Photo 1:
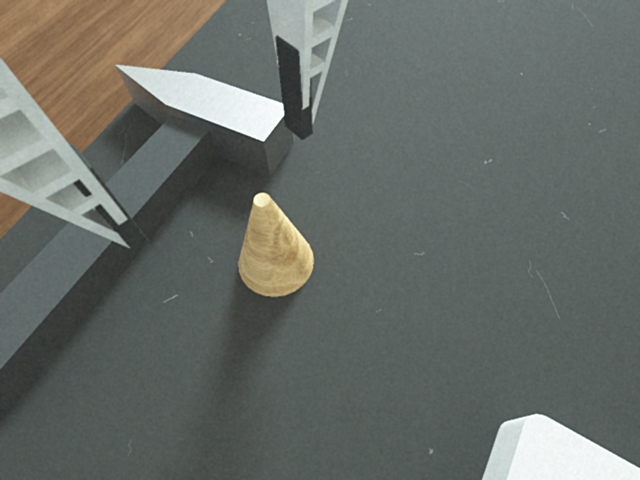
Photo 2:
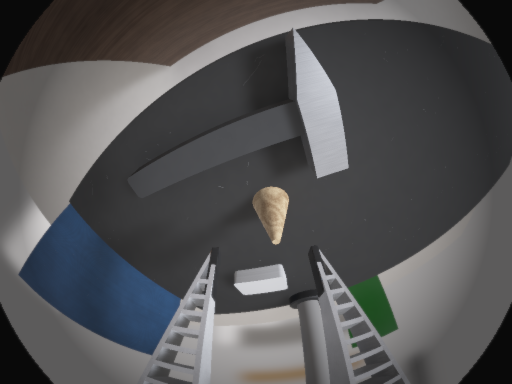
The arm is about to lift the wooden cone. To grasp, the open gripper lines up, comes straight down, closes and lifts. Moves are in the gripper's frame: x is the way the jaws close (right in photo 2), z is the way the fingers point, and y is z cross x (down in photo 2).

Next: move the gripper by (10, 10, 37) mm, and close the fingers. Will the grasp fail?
No.

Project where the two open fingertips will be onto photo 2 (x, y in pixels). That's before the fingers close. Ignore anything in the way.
(237, 227) and (308, 225)

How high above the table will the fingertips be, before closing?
35 mm

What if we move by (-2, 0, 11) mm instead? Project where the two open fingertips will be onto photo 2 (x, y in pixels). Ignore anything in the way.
(219, 241) and (303, 240)

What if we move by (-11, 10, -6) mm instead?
(207, 264) and (294, 264)
